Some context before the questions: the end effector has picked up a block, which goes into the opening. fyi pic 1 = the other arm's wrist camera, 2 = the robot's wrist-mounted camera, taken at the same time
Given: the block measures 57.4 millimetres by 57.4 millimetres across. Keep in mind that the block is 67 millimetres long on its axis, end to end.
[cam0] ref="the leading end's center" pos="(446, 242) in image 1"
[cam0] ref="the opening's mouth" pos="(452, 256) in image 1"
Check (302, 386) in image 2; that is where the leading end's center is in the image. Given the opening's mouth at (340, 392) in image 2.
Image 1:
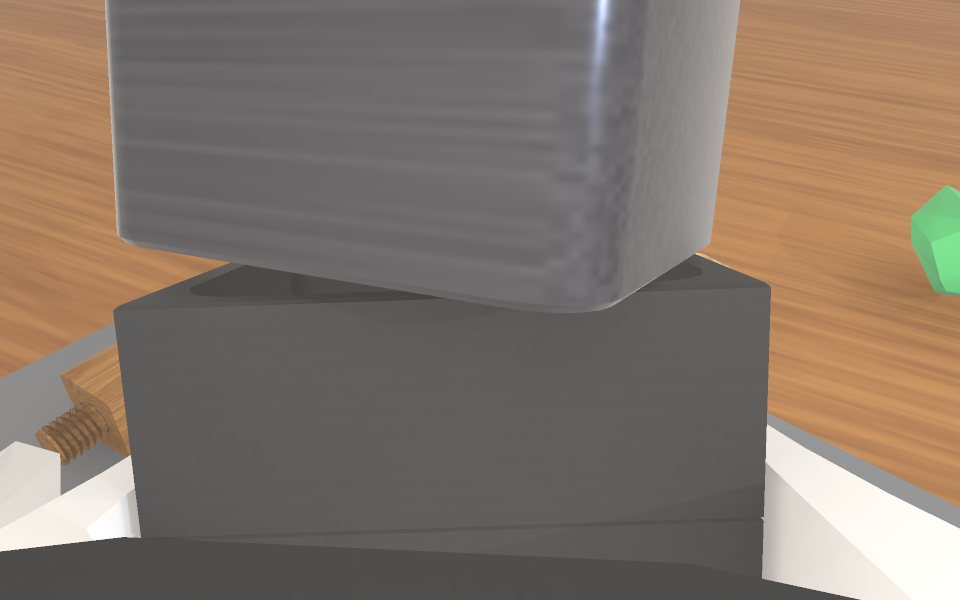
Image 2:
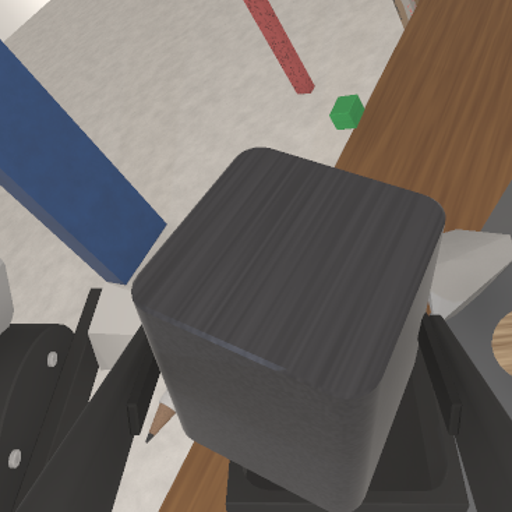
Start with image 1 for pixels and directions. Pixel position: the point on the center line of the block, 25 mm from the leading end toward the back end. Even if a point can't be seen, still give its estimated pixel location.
(455, 33)
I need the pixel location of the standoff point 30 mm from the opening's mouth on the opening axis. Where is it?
(443, 35)
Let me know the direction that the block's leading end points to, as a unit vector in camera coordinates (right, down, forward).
[-0.05, 0.97, 0.22]
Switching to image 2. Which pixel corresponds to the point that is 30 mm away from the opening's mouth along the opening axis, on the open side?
(347, 333)
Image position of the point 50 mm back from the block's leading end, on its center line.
(297, 290)
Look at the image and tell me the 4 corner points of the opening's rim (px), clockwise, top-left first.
(251, 316), (418, 317), (453, 491), (239, 489)
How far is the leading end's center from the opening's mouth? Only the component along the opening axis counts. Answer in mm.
3.2 mm
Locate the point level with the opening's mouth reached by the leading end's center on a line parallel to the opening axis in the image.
(302, 391)
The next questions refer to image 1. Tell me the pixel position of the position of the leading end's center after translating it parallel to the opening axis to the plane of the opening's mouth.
(447, 267)
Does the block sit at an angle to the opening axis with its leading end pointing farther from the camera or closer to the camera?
Farther
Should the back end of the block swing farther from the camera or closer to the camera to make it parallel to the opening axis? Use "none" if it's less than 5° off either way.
none
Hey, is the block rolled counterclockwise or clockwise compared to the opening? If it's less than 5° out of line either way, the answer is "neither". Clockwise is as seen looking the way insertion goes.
Clockwise
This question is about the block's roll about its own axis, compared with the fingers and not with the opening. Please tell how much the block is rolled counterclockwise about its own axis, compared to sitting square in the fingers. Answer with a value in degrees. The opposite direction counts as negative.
-26
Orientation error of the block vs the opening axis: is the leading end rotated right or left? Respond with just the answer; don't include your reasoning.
Left
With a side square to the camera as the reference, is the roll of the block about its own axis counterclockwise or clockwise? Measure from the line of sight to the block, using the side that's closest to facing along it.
Clockwise
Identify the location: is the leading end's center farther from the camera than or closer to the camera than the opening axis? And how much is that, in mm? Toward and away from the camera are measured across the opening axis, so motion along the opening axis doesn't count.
Closer, 11.8 mm
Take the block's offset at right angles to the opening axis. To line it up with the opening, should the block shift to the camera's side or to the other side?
the other side
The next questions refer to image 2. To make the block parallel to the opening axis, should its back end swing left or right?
Right
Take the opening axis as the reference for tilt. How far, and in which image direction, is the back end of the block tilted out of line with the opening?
2° to the left
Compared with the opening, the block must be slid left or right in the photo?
Right
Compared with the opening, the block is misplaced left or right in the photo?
Left
